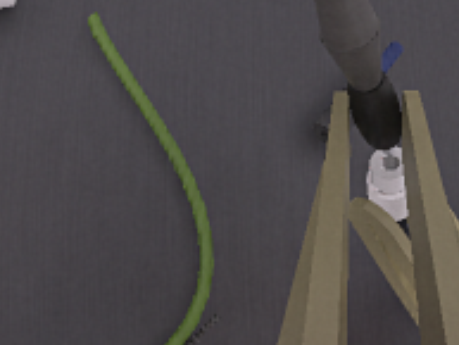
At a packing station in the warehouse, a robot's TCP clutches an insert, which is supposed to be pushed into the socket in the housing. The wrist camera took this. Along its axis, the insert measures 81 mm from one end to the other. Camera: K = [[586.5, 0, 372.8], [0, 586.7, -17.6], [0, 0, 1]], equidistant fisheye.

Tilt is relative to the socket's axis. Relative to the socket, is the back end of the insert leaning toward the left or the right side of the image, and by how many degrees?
Toward the left side, 8 degrees
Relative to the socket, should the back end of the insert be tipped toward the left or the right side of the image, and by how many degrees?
Toward the right side, 8 degrees
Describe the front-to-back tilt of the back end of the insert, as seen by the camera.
Leaning toward the camera
